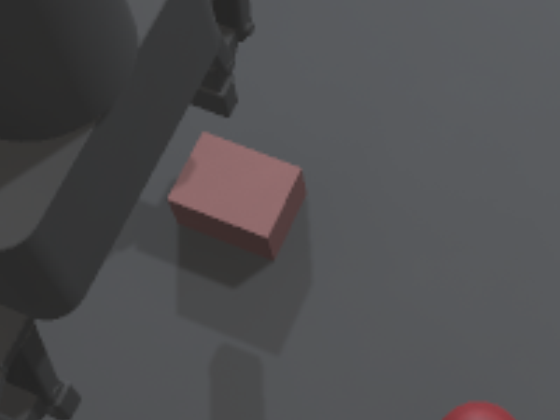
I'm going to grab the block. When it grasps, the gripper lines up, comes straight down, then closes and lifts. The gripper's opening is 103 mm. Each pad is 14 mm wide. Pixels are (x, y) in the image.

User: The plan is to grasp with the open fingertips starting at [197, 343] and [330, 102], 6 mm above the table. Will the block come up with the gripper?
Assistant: Yes
